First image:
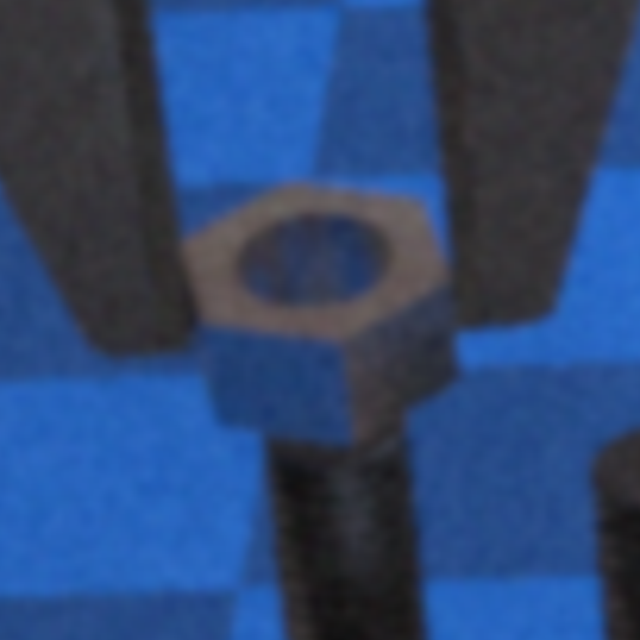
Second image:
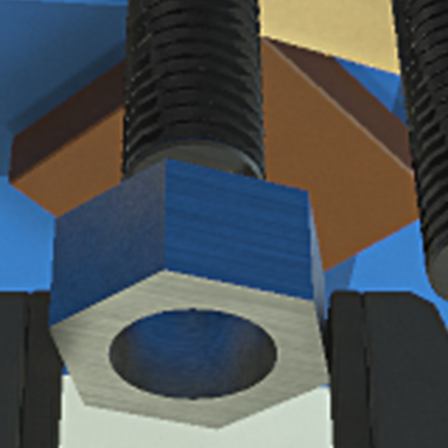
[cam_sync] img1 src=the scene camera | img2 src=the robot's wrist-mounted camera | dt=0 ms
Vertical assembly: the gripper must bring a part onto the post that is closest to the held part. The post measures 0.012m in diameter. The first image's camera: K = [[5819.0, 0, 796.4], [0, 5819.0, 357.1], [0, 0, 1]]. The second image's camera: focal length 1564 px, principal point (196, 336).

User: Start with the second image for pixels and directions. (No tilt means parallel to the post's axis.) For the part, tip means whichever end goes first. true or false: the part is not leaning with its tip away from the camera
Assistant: true

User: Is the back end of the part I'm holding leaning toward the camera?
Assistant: No.
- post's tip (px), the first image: (333, 424)
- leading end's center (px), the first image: (327, 365)
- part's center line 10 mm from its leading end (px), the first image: (314, 262)
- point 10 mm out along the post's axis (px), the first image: (322, 314)
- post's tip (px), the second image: (193, 194)
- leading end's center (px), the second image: (193, 245)
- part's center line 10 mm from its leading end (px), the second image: (193, 353)
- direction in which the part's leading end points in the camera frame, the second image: [0.00, -0.84, 0.55]
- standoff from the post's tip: 5.4 mm
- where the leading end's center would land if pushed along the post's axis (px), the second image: (193, 195)
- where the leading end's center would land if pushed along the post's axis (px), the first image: (333, 424)
